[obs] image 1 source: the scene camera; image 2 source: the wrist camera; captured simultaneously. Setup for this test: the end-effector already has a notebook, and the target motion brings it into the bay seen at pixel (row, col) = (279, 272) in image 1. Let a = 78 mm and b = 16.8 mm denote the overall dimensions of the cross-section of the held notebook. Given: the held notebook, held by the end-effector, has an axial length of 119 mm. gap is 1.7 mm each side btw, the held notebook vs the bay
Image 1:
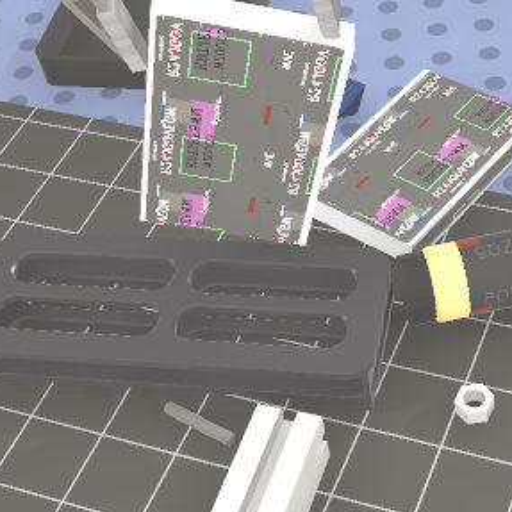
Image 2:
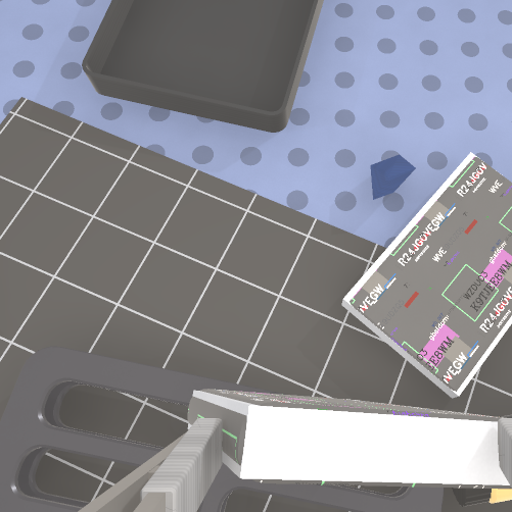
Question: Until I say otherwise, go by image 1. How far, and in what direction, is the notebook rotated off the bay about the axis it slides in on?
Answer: 8 degrees counterclockwise

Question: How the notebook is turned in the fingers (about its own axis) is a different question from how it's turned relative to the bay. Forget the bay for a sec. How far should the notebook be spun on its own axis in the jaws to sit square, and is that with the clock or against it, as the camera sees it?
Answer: 5 degrees against the clock

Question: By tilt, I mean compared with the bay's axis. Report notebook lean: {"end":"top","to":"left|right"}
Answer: {"end":"top","to":"right"}

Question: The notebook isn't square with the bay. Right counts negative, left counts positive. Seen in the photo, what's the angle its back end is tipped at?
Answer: -15°

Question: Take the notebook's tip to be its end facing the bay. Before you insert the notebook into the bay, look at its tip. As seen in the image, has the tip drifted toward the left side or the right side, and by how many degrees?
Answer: The left side, 15 degrees

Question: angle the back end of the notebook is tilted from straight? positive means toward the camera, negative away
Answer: +9°

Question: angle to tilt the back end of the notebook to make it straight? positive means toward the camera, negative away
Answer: -9°

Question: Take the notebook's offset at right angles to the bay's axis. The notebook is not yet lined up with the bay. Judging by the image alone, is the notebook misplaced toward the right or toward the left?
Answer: Toward the left

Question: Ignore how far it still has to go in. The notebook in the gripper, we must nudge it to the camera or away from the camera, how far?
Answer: To the camera, 21.0 mm.

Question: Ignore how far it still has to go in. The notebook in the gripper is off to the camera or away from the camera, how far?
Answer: Away from the camera, 21.0 mm.

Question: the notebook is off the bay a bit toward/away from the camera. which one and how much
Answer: away, 21.0 mm
